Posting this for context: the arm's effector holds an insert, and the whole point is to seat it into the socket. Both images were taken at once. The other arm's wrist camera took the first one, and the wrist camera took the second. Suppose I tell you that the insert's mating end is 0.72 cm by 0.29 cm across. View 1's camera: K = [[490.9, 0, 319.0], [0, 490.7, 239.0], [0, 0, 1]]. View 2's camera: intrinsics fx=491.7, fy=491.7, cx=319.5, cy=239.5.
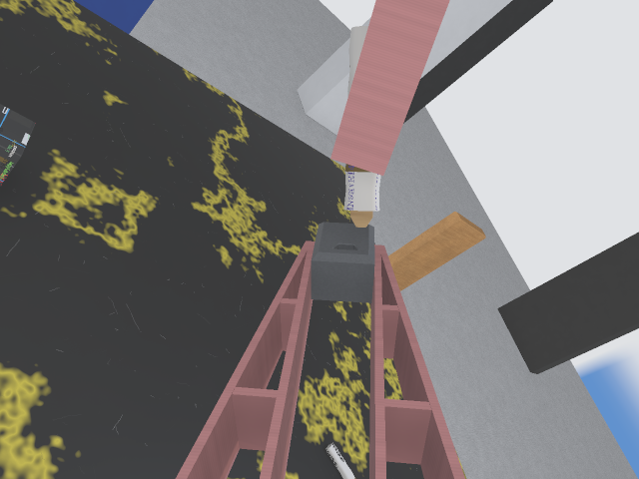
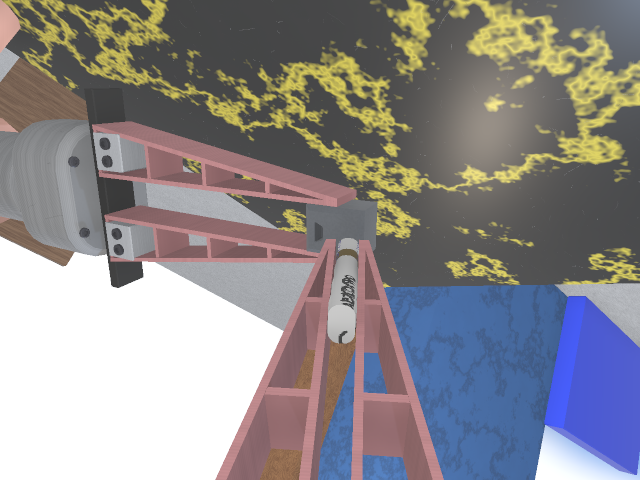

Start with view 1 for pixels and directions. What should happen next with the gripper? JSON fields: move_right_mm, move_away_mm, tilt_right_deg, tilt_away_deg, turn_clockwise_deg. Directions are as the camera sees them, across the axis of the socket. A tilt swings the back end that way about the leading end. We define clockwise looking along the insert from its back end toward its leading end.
{"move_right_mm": -4.4, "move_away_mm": -12.2, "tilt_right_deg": 1, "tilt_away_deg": -20, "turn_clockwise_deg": 0}
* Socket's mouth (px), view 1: x=346, y=246
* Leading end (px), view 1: x=361, y=227
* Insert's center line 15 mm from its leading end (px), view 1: x=362, y=180
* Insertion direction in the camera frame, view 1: [-0.01, 0.87, 0.49]
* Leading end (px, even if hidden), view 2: x=348, y=248
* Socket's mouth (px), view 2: x=318, y=232
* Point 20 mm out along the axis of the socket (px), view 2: x=293, y=248
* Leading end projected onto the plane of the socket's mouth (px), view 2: x=349, y=248
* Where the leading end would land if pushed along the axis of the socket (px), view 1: x=361, y=228
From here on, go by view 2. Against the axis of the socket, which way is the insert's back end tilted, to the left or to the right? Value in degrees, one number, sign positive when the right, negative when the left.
20
